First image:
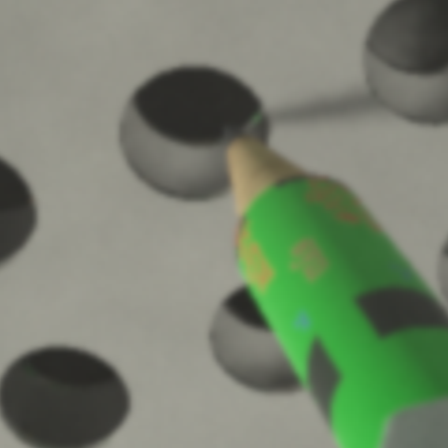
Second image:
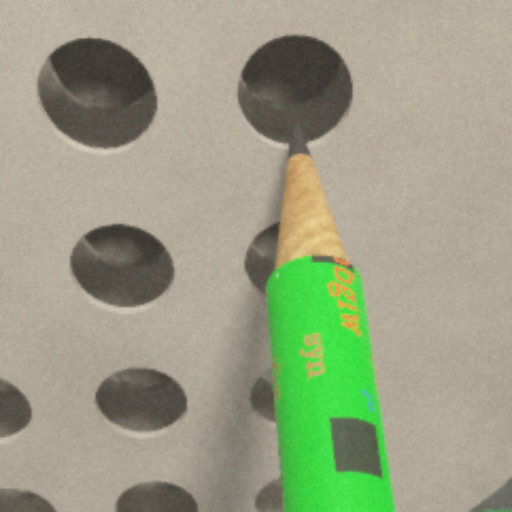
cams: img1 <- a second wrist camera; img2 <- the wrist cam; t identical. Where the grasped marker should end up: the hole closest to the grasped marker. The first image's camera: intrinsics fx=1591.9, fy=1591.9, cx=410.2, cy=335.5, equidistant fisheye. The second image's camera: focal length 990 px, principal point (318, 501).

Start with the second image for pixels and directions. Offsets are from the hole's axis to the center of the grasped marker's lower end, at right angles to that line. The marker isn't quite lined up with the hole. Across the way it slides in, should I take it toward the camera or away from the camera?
toward
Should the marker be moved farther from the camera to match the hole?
No
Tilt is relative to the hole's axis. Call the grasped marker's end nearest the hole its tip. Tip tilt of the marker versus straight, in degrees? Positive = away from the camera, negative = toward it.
-15°
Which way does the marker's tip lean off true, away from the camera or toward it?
Toward
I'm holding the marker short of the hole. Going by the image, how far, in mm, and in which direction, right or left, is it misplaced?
0.9 mm, left
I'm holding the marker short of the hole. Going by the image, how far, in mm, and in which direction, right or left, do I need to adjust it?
0.9 mm, right
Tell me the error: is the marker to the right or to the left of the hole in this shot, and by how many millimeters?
To the left, 0.9 millimeters
